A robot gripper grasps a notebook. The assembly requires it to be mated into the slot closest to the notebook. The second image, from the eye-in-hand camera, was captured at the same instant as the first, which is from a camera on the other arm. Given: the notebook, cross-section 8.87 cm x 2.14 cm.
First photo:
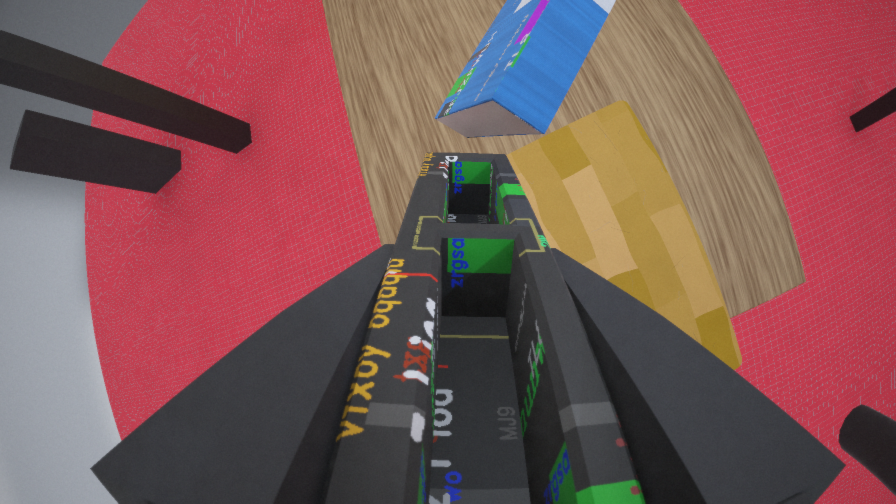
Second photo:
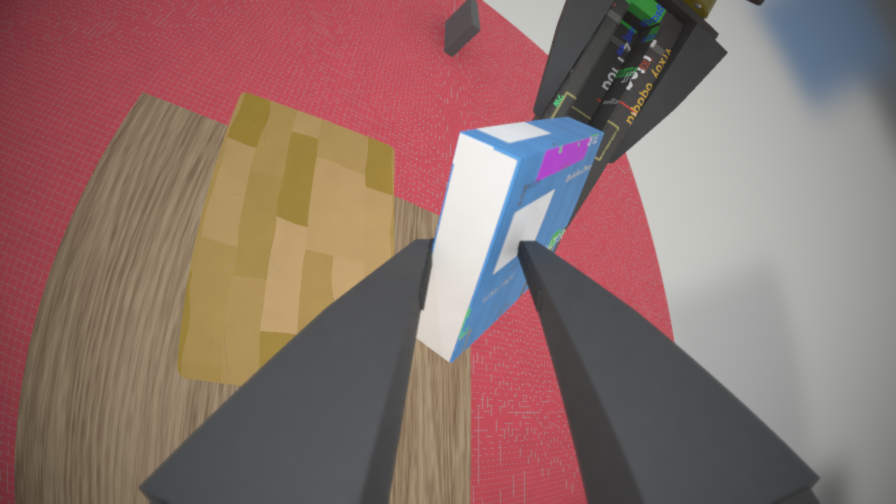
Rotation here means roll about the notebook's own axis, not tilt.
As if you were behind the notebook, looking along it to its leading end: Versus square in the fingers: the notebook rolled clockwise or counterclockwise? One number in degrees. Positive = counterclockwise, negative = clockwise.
-15
